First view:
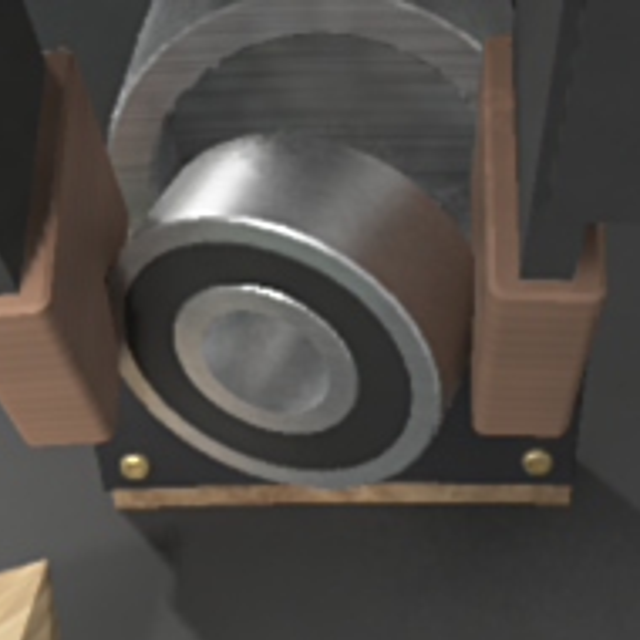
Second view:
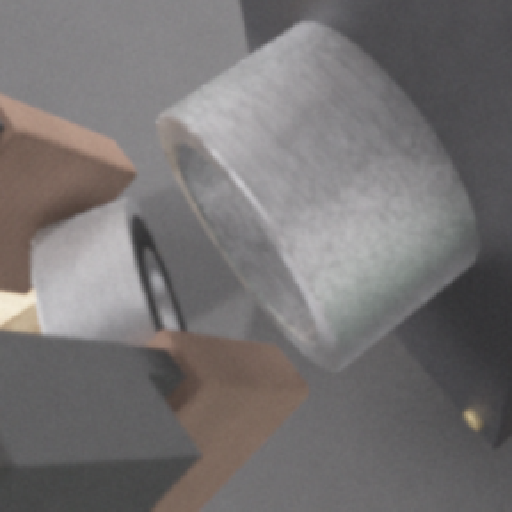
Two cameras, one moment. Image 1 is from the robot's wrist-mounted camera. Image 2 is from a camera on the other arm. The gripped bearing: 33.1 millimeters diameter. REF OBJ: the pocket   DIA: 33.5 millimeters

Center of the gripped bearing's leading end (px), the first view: [319, 275]
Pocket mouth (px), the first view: [322, 181]
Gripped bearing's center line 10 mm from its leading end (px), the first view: [277, 341]
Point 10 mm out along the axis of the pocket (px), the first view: [318, 233]
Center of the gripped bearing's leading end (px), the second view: [166, 310]
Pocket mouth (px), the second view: [243, 243]
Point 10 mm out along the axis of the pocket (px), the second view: [185, 286]
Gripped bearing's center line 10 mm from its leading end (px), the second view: [97, 335]
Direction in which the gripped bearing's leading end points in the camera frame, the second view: [0.94, -0.33, 0.08]
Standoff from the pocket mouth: 13.6 mm
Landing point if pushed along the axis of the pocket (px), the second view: [246, 252]
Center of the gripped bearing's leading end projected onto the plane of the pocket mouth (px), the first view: [324, 202]

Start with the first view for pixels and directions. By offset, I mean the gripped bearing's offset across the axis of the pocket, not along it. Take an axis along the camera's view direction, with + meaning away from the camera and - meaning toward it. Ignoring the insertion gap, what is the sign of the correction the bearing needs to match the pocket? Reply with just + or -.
-

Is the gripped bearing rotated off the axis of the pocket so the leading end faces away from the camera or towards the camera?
Towards

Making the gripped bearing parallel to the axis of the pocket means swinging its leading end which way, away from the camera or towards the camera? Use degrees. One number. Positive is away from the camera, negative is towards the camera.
7

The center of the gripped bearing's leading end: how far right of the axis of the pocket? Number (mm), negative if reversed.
0.4

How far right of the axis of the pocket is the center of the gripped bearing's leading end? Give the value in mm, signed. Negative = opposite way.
0.4

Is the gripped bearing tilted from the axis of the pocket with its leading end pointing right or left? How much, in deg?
Right, 19 degrees

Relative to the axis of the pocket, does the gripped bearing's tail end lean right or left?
Left

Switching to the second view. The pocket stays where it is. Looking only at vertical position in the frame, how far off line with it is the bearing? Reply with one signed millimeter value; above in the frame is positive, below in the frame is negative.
-1.2 mm

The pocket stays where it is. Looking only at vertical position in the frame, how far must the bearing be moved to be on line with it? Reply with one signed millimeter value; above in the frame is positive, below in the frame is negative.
+1.2 mm
